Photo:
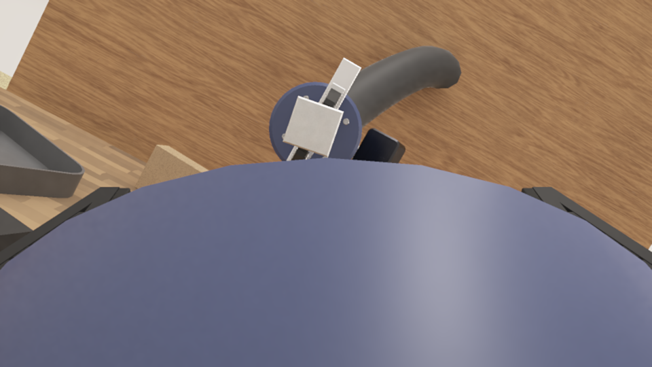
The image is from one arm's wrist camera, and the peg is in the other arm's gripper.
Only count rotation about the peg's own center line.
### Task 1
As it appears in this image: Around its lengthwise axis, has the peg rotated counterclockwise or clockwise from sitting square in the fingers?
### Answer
counterclockwise
